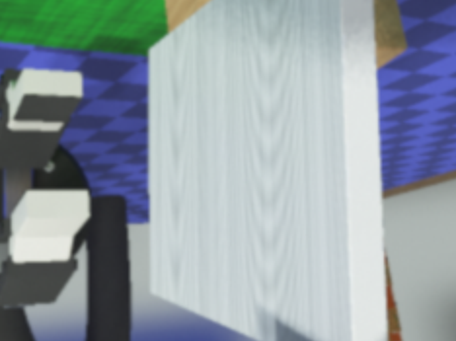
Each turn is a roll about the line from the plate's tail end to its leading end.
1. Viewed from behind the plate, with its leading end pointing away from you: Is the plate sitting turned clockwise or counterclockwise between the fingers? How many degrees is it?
0 deg
